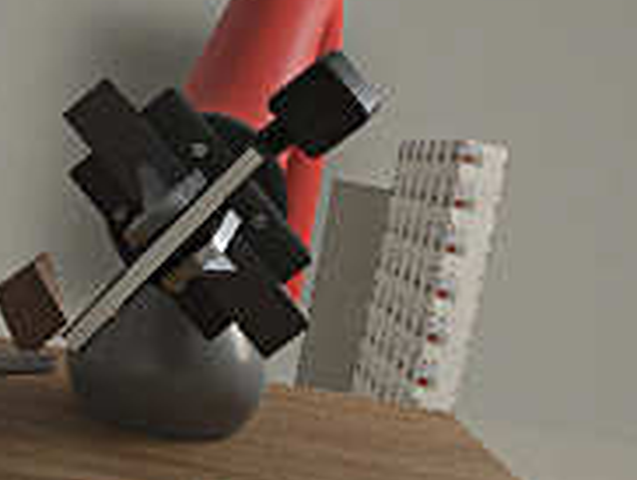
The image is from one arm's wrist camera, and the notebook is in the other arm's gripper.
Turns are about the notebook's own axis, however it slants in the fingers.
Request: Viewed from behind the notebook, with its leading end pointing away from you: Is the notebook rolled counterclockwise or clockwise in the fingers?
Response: clockwise
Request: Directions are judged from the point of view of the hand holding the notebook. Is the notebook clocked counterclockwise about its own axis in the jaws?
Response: no
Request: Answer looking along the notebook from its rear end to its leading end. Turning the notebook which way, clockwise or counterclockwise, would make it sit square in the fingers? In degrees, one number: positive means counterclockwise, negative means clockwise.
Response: 6
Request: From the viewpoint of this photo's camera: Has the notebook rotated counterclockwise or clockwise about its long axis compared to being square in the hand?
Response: counterclockwise
